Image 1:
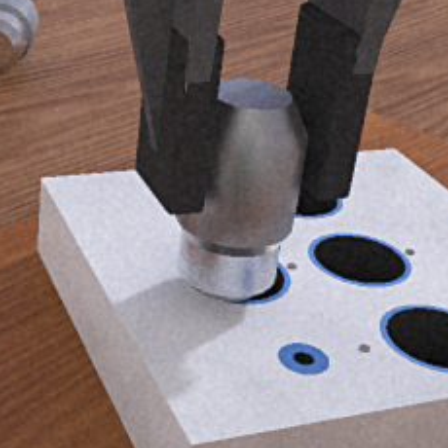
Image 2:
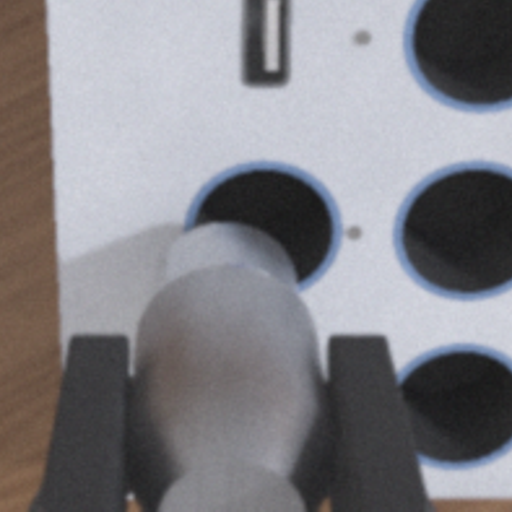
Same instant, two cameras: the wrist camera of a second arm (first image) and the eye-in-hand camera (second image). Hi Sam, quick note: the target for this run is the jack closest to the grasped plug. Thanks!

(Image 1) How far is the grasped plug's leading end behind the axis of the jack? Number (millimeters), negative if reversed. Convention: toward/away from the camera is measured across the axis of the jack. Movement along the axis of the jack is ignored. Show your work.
Image 1: tip at (224, 282), jack at (237, 274)
Image 2: tip at (224, 273), jack at (263, 232)
Let g be the gap along the axis, d the offset away from image 1's camera, and s the offset to the right in image 1
s ≈ -2.2 mm
In image 1 it looks -1.9 mm out along the axis: 0.85 g + 0.52 d = -1.9
In image 2 it looks 4.7 mm out along the axis: 0.55 g - 0.69 d + 0.47 s = 4.7
Solving: g = 1.9 mm, d = -6.8 mm
So: -6.8

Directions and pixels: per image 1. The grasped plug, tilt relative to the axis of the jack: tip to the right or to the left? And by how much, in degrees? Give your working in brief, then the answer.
Tip at (224, 282)
30 mm back along its center line: (245, 139)
If it were straight, that would be at (245, 139)
The difference has a component of 0.0 px to the right
At about 5.68 px/mm, that's 0.0 / 5.68 = 0.0 mm
Its rear end leans asin(0.0 / 30) = 0° that way
So: 0 degrees
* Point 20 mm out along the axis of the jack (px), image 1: (250, 184)
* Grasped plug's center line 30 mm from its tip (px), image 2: (229, 451)
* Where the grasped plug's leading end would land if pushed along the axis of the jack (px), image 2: (223, 264)
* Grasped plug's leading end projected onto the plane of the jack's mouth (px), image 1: (223, 290)
